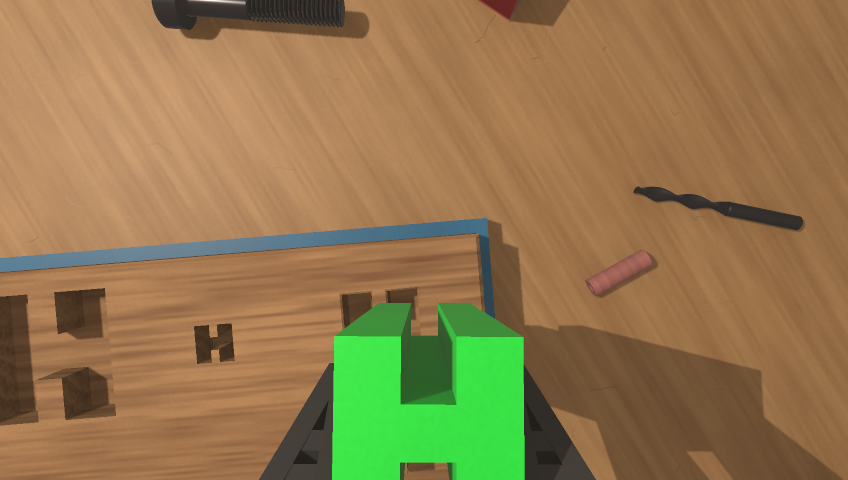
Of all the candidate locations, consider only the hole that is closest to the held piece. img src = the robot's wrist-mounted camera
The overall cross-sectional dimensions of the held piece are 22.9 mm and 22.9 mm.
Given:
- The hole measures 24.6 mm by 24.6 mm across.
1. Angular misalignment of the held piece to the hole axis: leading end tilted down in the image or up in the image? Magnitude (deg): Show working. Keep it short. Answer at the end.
Leading end at (424, 349)
50 mm back along its center line: (426, 394)
If it were straight, that would be at (426, 421)
The difference has a component of 26.5 px up in the image
At about 6.32 px/mm, that's 26.5 / 6.32 = 4.2 mm
Its tail end leans asin(4.2 / 50) = 5° that way, so its leading end points down in the image
Final answer: Down, 5 degrees
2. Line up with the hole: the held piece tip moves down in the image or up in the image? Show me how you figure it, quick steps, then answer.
Leading end at (424, 349), hole at (382, 329)
Gap along the axis ≈ 39.9 mm
Pushed straight in, it lands at (423, 321)
Its miss has a component of 8.6 px up in the image
Scale that way ≈ 3.08 px/mm
Offset = 8.6 / 3.08 = 2.8 mm
Final answer: Down
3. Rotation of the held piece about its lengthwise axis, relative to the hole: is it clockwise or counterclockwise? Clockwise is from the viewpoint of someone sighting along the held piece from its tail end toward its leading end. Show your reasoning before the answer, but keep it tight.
Across its leading end, its midline runs from (378, 348) to (470, 349)
Matched to the hole, that would run from (378, 352) to (470, 345)
So it's rolled about 5° clockwise
Final answer: Clockwise
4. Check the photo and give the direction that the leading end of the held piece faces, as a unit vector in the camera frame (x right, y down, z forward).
[0.00, 0.07, 1.00]
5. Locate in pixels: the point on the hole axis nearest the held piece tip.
(370, 360)
